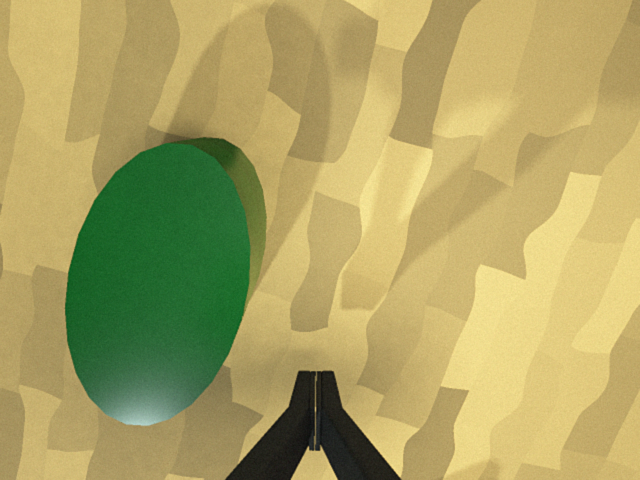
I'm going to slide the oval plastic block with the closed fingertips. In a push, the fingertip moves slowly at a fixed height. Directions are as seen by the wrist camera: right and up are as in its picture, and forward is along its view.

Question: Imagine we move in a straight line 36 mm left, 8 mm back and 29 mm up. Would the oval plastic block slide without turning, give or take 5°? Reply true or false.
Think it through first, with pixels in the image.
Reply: The push goes from (315, 390) to (207, 309).
In the image, it goes mostly left.
The center of mass is at (177, 273). Projected to the push's height, it's at (171, 280).
The push's line passes through the center of mass.
Pushing left, through the center of mass, slides it with almost no turn.
Answer: true

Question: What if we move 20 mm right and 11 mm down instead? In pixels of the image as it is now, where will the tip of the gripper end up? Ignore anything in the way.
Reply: (374, 422)

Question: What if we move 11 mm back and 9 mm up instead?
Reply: (315, 372)

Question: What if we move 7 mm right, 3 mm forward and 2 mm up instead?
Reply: (336, 381)
